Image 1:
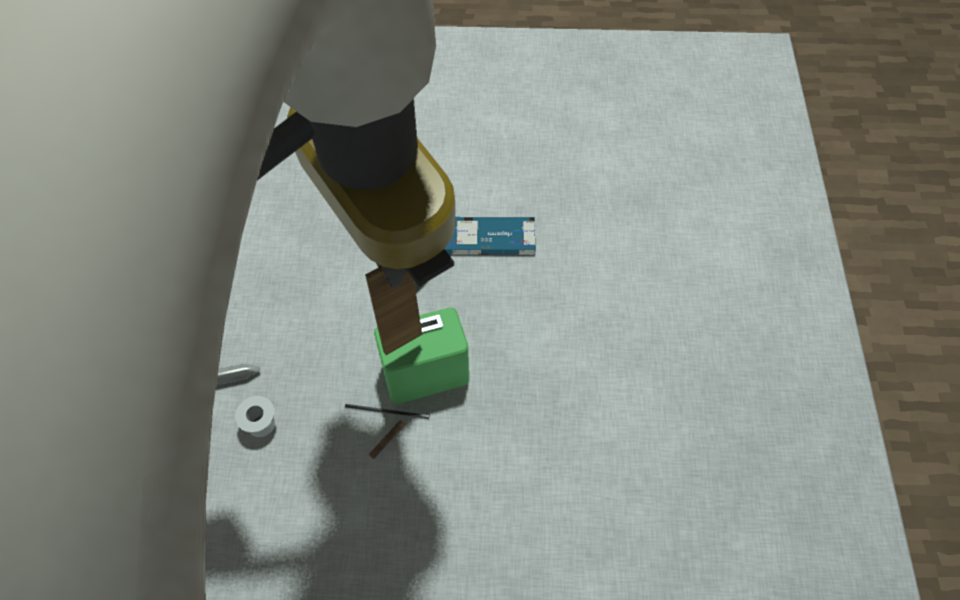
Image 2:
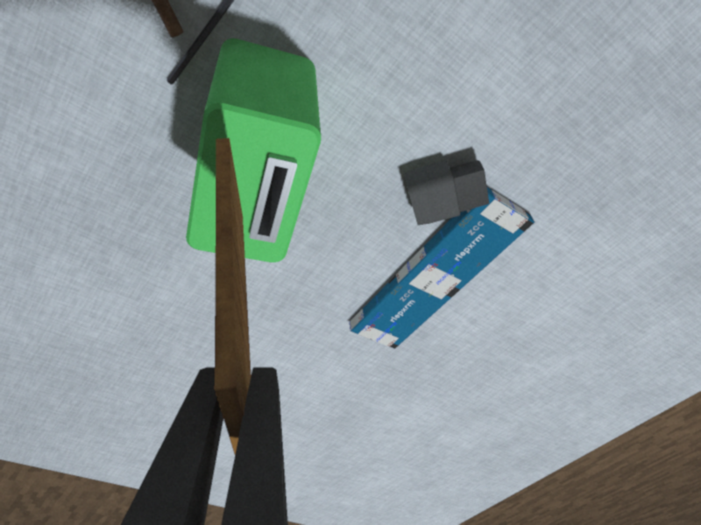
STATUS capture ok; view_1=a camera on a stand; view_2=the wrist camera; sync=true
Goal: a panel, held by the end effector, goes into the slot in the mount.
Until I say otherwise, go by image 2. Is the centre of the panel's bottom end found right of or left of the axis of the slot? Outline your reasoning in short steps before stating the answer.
Tip at [230, 179], slot at [272, 203]
Gap along the axis ≈ 11.6 mm
Pushed straight in, it lands at [233, 161]
Its miss has a component of 42.7 px left
Scale that way ≈ 2.83 px/mm
Offset = 42.7 / 2.83 = 15.1 mm
So: left

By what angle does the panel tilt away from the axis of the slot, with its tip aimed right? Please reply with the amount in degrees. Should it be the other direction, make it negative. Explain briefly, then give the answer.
Tip at [230, 179]
50 mm back along its center line: [233, 287]
If it were straight, that would be at [214, 284]
The difference has a component of 18.9 px right
At about 3.87 px/mm, that's 18.9 / 3.87 = 4.9 mm
Its rear end leans asin(4.9 / 50) = 6° that way, so its tip points left
So: -6

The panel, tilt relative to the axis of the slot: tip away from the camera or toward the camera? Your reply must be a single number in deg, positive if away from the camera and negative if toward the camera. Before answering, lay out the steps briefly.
If it were straight, the panel would be seen about 34° from end-on
It's seen about 35° from end-on
Its rear end leans 35 - 34 = 1° away from the camera, so its tip points toward the camera
So: -1

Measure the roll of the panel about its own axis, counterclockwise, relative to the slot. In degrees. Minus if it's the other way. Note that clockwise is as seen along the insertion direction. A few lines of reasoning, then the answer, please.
Across its tip, its midline runs from [223, 180] to [236, 179]
Matched to the slot, that would run from [223, 178] to [236, 180]
So it's rolled about 17° counterclockwise
So: 17

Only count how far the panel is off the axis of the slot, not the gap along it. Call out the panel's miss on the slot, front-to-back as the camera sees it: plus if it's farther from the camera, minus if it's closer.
-15.9 mm

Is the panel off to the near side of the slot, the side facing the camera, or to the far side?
near
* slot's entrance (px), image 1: [417, 326]
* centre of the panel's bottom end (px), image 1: [403, 343]
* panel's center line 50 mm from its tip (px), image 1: [395, 303]
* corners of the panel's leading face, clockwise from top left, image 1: [383, 351], [419, 331], [422, 334], [386, 355]
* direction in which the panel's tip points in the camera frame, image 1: [0.03, 0.59, 0.81]
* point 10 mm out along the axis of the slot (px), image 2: [271, 219]
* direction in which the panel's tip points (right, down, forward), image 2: [-0.17, -0.68, 0.71]
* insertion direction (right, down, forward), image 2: [-0.08, -0.67, 0.74]
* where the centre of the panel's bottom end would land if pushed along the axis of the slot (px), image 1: [404, 350]

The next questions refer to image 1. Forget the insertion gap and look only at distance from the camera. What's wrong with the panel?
Too close to the camera.
